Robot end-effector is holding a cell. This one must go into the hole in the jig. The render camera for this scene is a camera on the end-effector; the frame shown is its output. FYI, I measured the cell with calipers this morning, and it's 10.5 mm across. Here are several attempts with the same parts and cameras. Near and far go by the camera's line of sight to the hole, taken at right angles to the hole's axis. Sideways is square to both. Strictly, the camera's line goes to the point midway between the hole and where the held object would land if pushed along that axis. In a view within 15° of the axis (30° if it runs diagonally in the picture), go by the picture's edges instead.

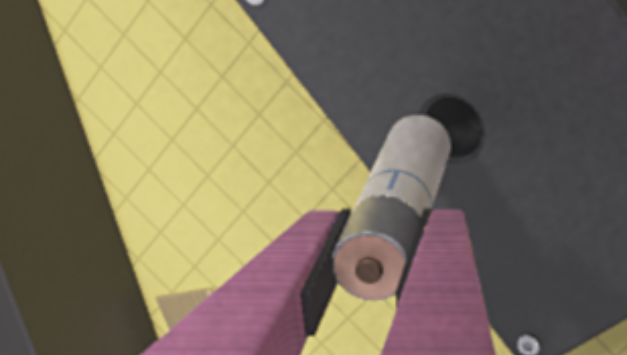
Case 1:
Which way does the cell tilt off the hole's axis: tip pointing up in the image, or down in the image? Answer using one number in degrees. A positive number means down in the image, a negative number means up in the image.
-12
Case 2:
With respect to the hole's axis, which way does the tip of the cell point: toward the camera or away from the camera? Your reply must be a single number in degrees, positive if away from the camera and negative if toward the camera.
+13
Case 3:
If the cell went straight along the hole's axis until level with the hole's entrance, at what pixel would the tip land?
(440, 127)

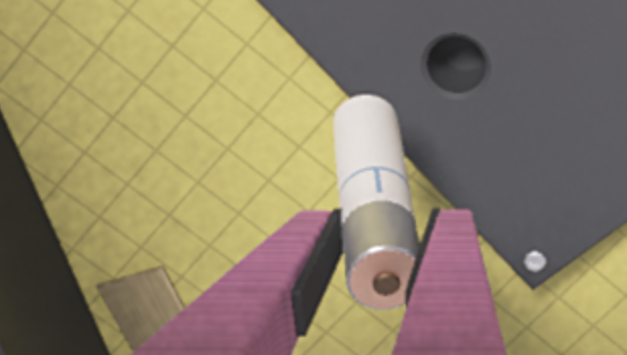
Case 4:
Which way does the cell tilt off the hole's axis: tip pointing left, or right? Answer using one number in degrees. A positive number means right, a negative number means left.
-16
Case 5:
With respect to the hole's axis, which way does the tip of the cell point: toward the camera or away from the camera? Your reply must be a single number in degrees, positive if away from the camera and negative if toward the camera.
-1
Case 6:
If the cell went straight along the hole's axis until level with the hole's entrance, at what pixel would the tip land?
(391, 74)

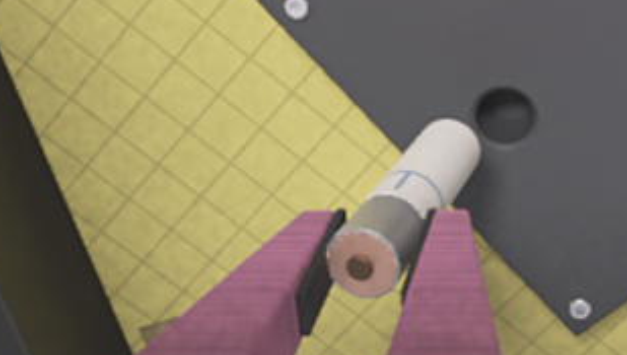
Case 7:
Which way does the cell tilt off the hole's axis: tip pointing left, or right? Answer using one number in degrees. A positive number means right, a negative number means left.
+8
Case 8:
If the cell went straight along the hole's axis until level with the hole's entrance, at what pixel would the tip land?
(464, 105)

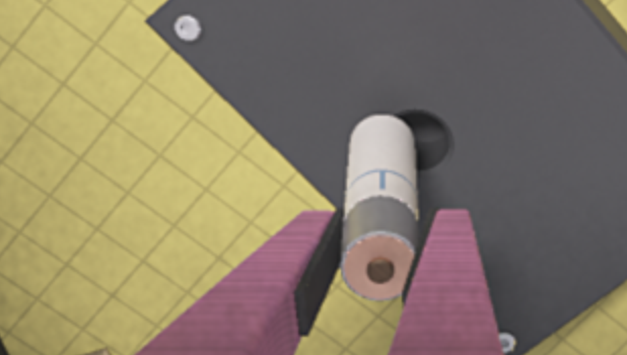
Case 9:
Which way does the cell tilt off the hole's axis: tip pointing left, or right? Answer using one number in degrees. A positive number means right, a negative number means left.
-7
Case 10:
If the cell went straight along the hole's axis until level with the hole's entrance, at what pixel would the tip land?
(388, 128)

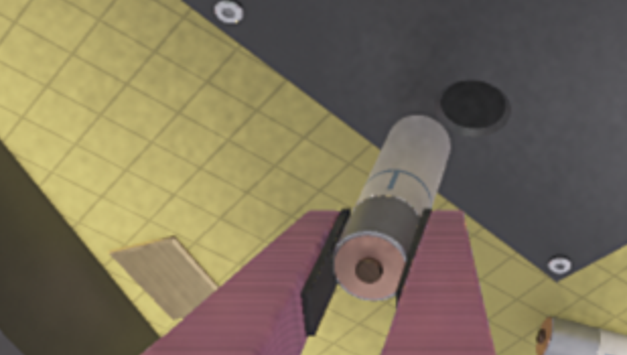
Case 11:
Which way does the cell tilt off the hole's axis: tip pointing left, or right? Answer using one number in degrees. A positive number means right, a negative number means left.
+5
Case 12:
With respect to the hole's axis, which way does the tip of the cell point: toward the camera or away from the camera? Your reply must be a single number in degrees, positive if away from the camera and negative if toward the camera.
+21
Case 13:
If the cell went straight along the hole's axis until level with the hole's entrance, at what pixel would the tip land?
(422, 121)

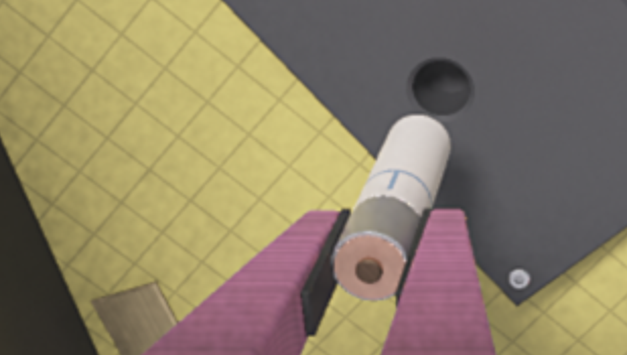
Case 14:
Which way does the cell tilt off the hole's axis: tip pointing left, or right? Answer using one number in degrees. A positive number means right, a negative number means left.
0
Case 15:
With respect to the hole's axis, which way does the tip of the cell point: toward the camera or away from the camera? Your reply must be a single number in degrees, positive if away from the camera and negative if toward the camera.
0
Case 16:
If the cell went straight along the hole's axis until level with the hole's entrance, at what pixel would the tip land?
(440, 90)

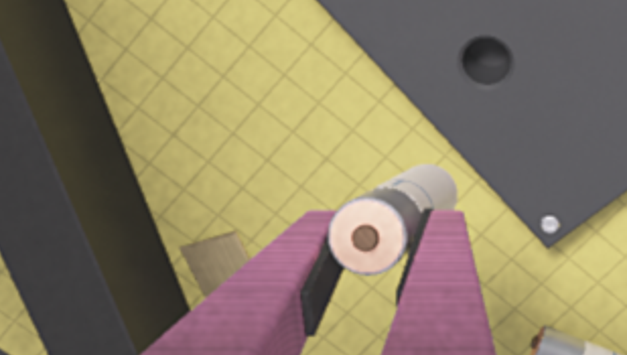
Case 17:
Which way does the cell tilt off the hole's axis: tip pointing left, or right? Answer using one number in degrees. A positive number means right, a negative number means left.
+7
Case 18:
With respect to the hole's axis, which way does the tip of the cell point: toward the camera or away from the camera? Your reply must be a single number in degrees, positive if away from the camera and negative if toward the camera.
+16
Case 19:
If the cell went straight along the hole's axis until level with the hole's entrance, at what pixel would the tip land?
(471, 66)
